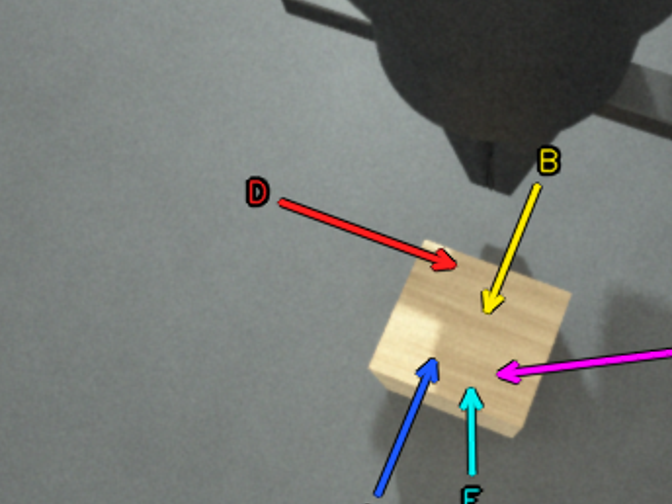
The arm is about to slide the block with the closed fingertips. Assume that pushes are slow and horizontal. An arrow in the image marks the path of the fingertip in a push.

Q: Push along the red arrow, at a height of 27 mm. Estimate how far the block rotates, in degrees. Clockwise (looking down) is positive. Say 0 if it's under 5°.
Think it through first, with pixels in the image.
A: The push goes from [281, 202] to [452, 264].
In the image, it goes mostly right.
The center of mass is at [471, 344]. Projected to the push's height, it's at [471, 336].
The push's line passes above the center of mass.
Pushing right, above the center of mass, turns it clockwise.
Answer: 22
